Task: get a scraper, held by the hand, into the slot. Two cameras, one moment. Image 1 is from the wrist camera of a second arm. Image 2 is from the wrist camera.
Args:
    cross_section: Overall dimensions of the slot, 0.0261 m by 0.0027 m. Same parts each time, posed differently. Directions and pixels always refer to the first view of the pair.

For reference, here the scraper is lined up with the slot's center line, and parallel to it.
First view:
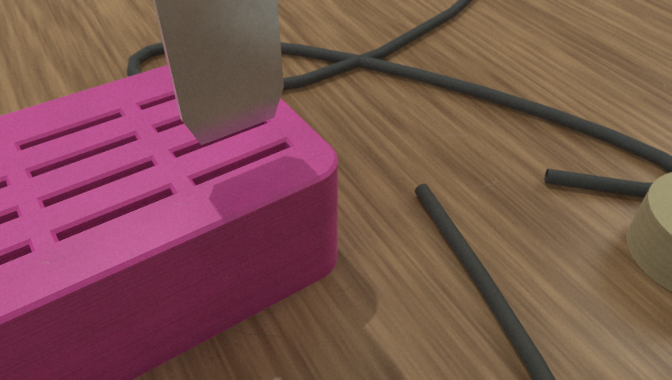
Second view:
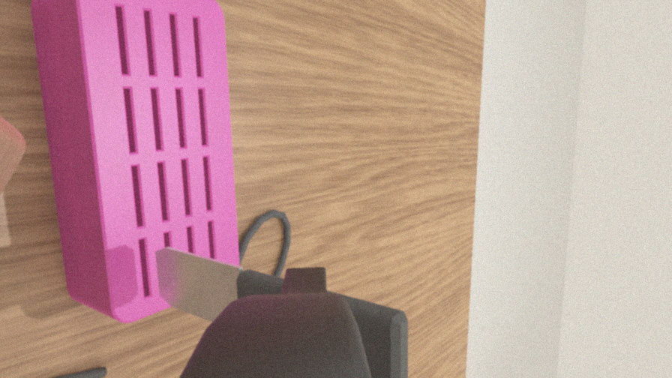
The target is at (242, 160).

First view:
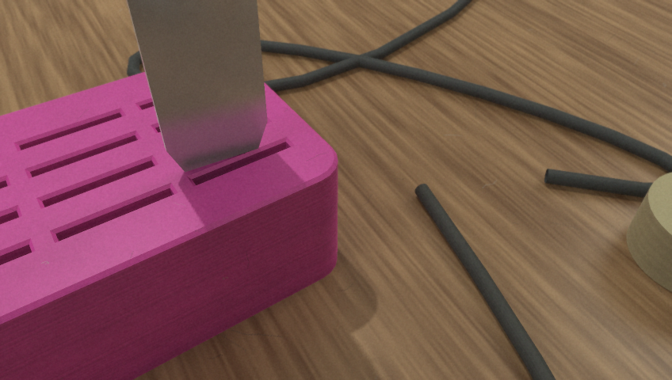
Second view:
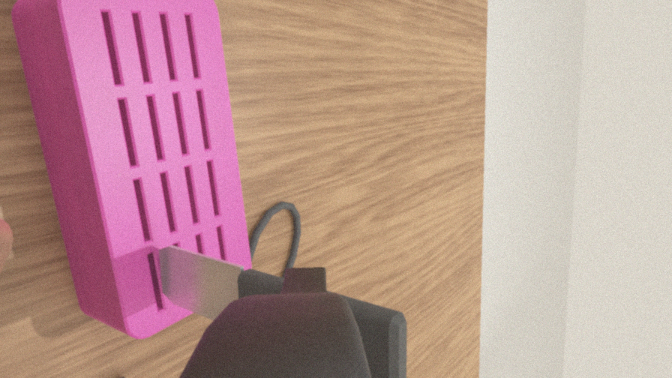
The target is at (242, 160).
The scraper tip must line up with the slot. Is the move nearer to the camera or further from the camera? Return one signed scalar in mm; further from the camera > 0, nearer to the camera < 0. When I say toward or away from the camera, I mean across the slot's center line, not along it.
-1.4
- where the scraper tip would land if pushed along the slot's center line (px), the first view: (222, 159)
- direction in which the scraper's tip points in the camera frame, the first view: [-0.02, 0.71, 0.70]

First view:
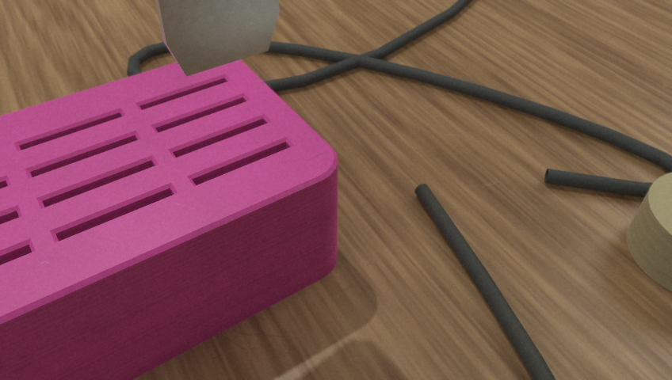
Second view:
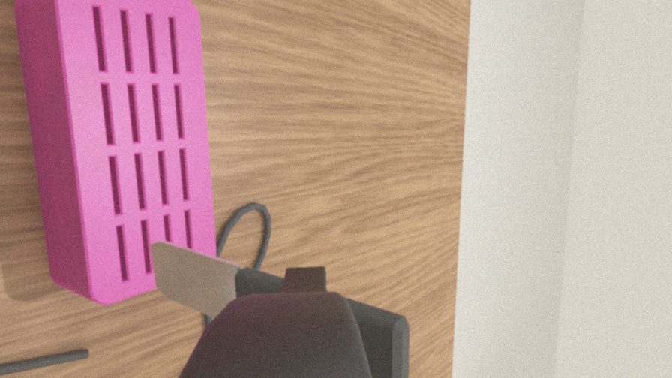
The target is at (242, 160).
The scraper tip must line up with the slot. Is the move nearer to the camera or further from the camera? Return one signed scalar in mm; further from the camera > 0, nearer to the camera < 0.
3.5
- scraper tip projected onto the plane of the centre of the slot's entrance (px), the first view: (243, 169)
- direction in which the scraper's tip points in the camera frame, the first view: [-0.04, 0.75, 0.66]

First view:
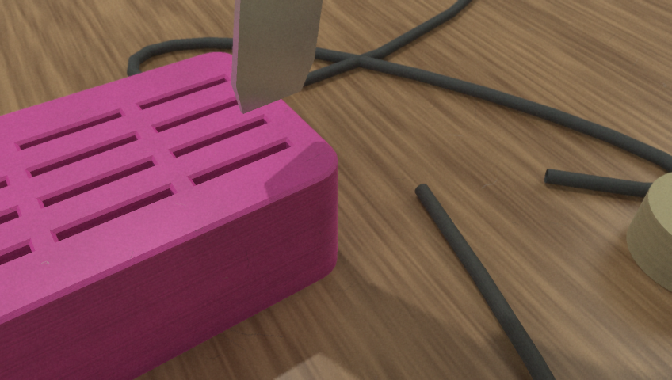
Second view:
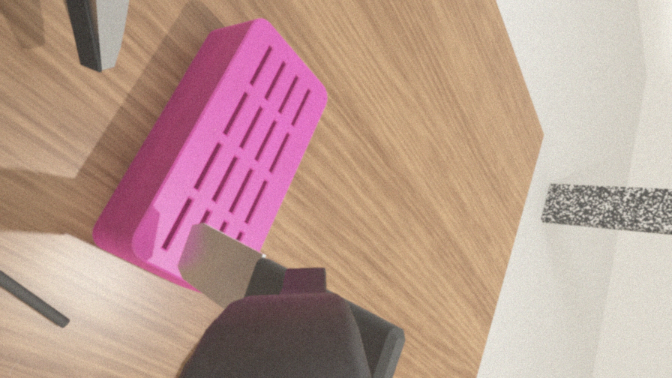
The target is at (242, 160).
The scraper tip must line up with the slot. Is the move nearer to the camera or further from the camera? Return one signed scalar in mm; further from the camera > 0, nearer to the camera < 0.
-3.6
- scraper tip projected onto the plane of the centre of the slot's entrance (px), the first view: (276, 147)
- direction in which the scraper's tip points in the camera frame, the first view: [-0.16, 0.78, 0.61]

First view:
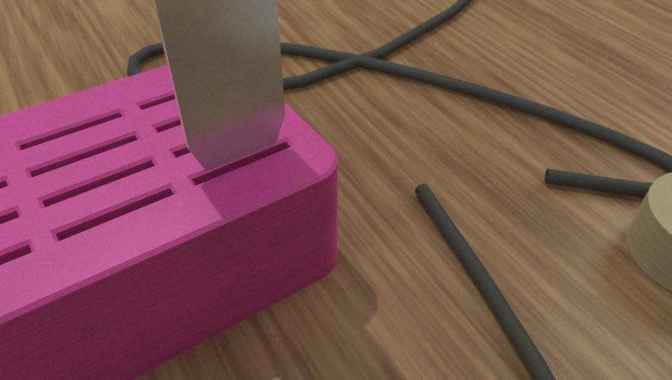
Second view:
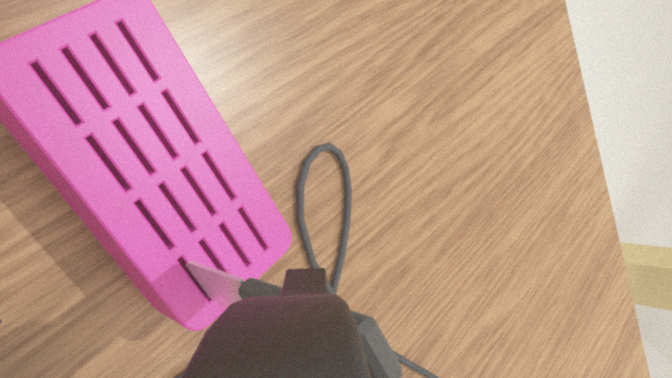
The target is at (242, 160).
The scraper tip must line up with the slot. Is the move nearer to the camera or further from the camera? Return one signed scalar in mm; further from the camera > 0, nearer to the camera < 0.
-0.2
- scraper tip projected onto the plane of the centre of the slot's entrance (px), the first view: (241, 159)
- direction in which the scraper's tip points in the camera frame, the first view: [-0.01, 0.72, 0.69]

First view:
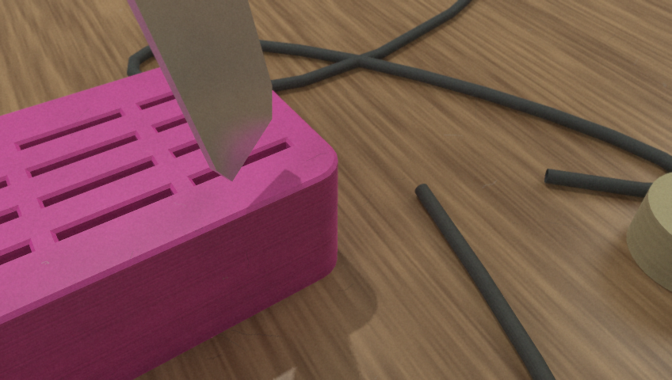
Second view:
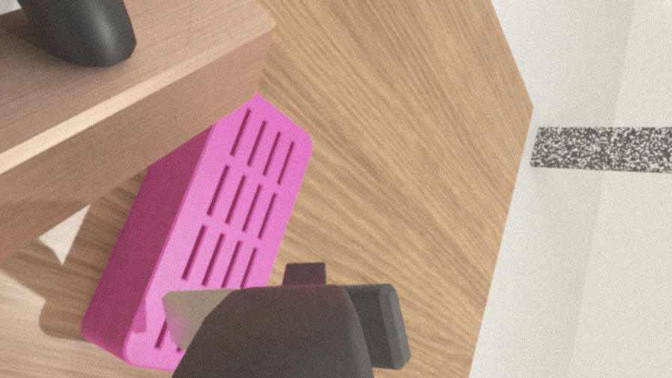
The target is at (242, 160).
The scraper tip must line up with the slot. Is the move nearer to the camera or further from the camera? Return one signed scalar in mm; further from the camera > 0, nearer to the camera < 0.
7.7
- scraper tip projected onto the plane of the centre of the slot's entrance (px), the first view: (255, 179)
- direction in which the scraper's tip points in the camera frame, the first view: [0.10, 0.56, 0.82]
